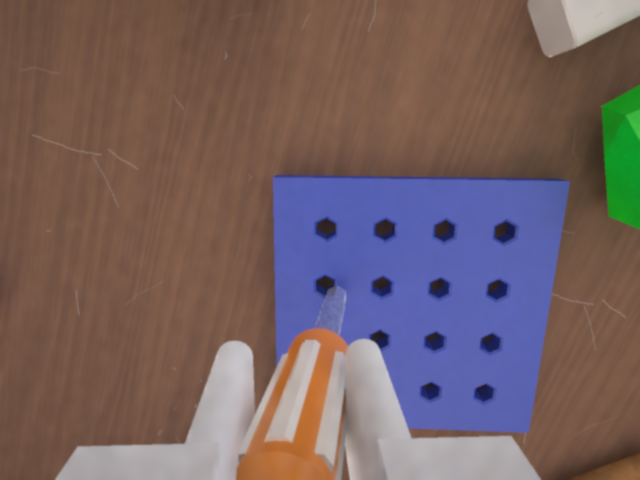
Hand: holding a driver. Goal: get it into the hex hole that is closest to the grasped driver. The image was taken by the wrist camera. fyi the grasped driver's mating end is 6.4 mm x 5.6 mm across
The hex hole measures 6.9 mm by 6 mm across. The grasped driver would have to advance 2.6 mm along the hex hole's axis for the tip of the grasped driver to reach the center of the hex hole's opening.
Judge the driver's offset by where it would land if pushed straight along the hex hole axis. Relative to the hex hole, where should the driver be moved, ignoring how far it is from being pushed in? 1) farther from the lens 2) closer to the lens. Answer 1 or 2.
2
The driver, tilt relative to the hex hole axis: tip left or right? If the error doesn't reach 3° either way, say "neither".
right
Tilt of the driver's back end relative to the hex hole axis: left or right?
left
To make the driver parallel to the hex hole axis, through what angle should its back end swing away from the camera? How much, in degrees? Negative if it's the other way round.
1
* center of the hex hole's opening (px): x=325, y=286
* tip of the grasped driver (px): x=337, y=294
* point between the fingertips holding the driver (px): x=299, y=392
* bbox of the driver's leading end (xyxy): [328, 285, 346, 303]
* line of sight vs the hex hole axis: 21°
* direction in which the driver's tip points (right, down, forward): [0.14, -0.23, 0.96]
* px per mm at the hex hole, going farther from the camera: 3.0
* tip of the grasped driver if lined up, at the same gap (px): x=324, y=289
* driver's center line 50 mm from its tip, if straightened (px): x=337, y=390
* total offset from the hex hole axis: 4 mm
